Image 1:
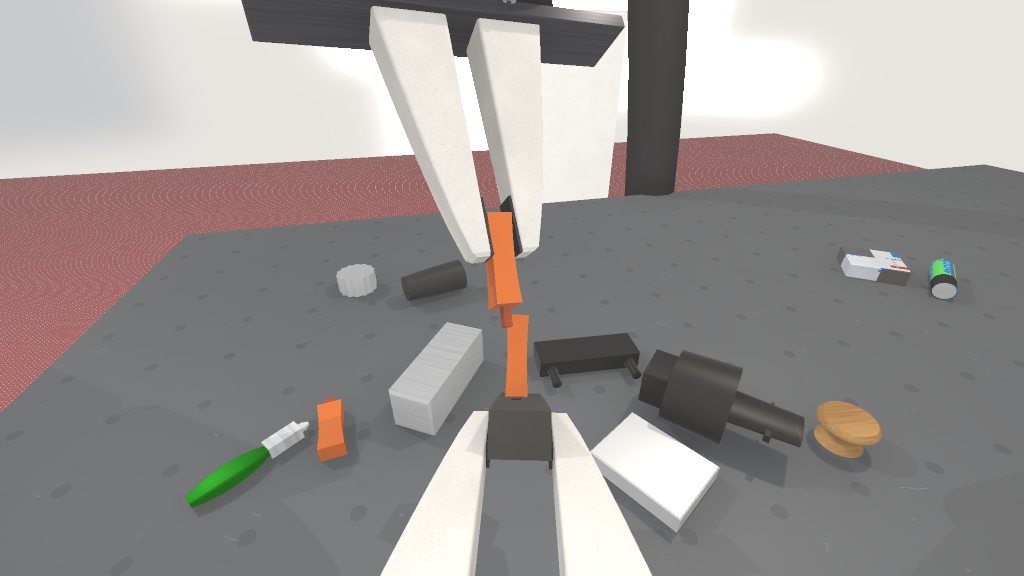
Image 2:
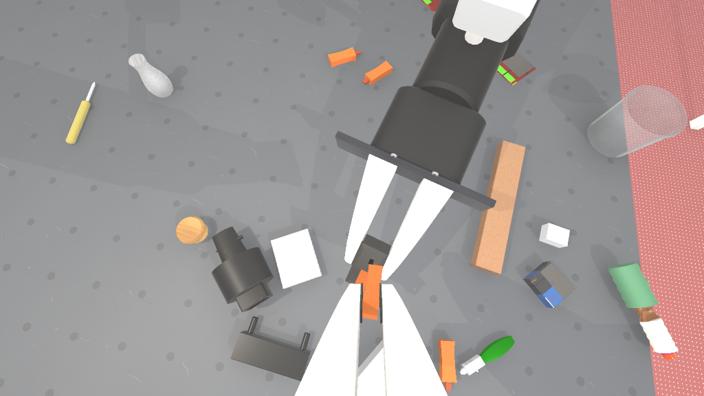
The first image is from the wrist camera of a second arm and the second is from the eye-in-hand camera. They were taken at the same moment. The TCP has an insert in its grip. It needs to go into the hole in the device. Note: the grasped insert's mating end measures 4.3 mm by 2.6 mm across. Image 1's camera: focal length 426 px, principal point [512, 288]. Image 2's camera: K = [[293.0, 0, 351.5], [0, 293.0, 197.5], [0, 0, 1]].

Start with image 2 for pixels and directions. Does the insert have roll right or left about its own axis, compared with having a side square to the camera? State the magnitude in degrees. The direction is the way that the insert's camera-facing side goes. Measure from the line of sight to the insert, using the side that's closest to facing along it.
Hard to tell from this view: somewhere between 25.0 degrees left and 20.0 degrees right. I'd look again from closer, or from another side.
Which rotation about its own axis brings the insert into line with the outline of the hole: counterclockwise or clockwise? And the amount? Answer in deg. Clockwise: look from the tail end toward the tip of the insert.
Can't tell exactly from this view: probably between 56.0 degrees clockwise and 11.0 degrees clockwise. A closer look or another angle would help.
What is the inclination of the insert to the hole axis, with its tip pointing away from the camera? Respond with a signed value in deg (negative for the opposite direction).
-2.2
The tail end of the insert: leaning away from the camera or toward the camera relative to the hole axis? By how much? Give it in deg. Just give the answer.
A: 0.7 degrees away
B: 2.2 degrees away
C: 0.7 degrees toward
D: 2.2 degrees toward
B
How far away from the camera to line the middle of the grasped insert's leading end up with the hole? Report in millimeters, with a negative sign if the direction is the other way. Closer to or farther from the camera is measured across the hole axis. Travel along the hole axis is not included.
13.3
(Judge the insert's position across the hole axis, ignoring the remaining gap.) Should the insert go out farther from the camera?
Yes
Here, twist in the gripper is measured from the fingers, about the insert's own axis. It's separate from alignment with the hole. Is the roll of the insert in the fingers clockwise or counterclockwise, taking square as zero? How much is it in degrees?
Can't tell exactly from this view: probably between 36.0 degrees clockwise and 9.0 degrees counterclockwise. I'd look again from closer, or from another side.
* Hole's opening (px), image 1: [516, 399]
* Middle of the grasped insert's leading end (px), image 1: [507, 327]
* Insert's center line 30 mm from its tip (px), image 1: [497, 237]
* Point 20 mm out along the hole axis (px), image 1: [517, 340]
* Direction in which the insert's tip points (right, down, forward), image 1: [0.11, 0.98, -0.18]
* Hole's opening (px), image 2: [371, 262]
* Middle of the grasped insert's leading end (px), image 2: [375, 266]
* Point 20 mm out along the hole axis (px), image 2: [364, 277]
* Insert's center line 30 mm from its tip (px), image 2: [371, 300]
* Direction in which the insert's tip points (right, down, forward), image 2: [0.16, -0.38, 0.91]
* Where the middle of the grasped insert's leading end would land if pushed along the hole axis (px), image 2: [382, 248]
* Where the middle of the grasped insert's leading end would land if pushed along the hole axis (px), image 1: [505, 403]
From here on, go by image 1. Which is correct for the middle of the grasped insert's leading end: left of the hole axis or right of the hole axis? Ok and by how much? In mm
Left, 3.3 mm
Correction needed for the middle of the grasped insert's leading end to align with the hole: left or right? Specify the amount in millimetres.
Right, 3.3 mm
